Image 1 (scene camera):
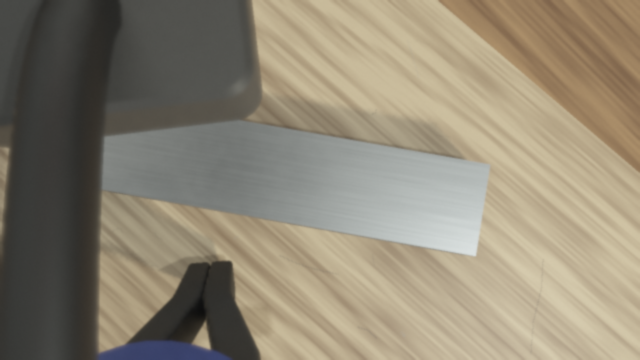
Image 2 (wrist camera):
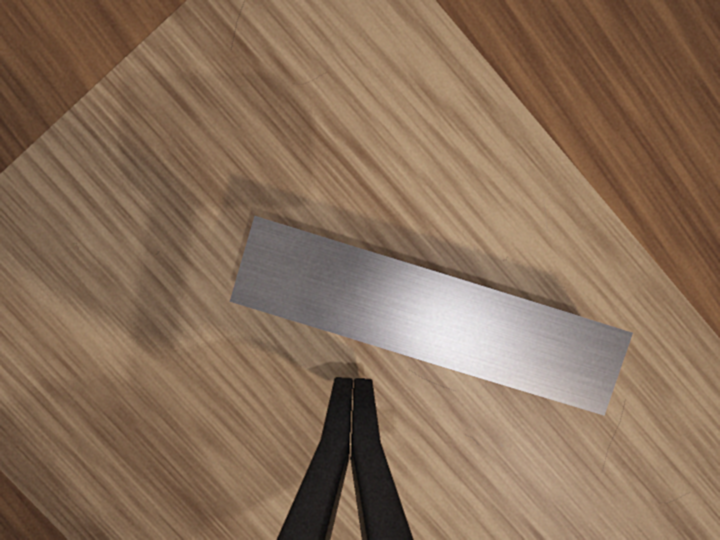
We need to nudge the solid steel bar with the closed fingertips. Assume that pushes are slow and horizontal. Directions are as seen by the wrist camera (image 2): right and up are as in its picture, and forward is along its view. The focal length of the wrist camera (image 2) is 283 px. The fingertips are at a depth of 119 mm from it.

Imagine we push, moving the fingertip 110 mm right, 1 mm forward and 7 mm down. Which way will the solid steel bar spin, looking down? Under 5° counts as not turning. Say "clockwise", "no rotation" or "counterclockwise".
no rotation
